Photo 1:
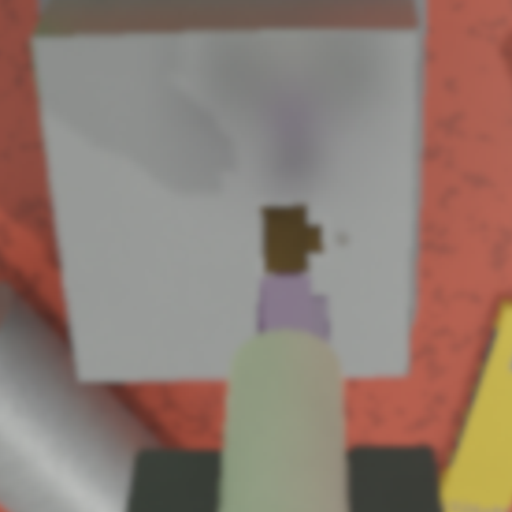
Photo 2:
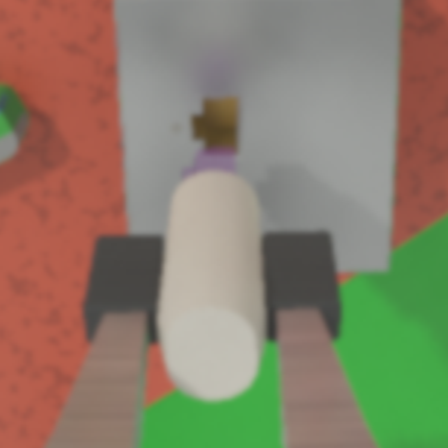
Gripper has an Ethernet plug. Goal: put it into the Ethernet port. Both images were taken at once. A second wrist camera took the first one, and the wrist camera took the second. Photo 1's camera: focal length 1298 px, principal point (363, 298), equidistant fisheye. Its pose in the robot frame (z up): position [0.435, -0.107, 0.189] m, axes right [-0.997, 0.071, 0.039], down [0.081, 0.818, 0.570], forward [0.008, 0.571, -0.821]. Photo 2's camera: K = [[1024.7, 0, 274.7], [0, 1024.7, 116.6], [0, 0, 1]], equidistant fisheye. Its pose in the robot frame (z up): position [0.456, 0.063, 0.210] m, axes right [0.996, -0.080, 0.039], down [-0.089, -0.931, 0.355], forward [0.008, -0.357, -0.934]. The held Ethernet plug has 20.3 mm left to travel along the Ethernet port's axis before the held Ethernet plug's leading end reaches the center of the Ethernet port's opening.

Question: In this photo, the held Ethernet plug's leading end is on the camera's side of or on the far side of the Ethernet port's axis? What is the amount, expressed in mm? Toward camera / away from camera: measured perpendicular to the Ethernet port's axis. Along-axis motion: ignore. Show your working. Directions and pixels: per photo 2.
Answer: Photo 2: tip at (216, 179), Ethernet port at (220, 126)
Photo 1: tip at (286, 311), Ethernet port at (285, 239)
Let g be the gap along the axis, d the offset away from photo 2's camera, and s the offset to the right in photo 2
s ≈ -0.4 mm
In photo 2 it looks 9.0 mm out along the axis: 0.36 g + 0.93 d = 9.0
In photo 1 it looks 9.3 mm out along the axis: 0.53 g - 0.85 d - 0.01 s = 9.3
Solving: g = 20.4 mm, d = 1.8 mm
So: 1.8 mm to the far side
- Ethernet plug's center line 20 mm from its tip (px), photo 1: (285, 408)
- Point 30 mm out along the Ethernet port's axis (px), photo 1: (282, 367)
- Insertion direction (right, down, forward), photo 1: [-0.04, -0.57, 0.82]
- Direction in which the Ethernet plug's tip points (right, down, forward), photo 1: [-0.04, -0.57, 0.82]
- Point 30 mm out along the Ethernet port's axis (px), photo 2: (218, 193)
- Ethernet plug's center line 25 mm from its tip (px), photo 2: (214, 247)
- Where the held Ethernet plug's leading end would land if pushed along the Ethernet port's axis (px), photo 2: (218, 135)
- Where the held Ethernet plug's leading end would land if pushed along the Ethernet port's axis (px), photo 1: (288, 229)
